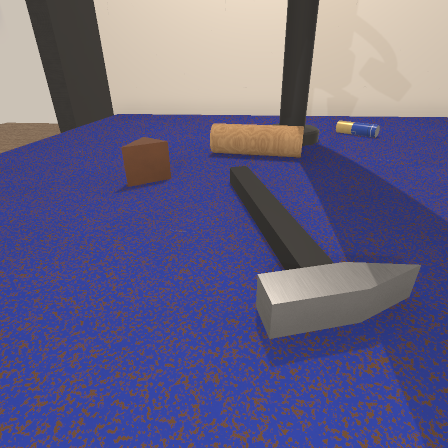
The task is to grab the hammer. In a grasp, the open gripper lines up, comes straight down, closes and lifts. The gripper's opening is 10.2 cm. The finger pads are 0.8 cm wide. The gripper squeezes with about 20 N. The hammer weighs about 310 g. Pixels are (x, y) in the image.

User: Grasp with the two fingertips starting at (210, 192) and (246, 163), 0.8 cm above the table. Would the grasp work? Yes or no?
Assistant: No
